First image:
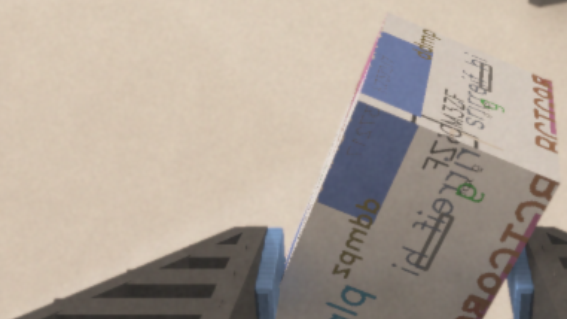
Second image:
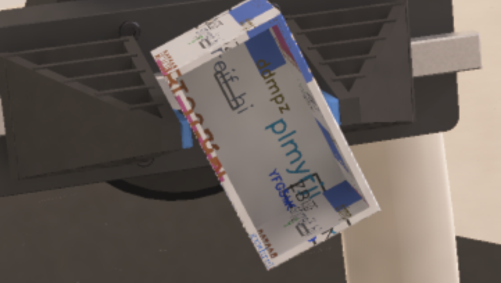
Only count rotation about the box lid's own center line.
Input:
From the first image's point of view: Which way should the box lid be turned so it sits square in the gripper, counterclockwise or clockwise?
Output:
counterclockwise

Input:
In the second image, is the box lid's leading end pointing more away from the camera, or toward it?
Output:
toward

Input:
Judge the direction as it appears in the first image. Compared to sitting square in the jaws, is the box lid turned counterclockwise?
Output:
no

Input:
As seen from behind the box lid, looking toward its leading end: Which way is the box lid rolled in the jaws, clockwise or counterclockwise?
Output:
clockwise
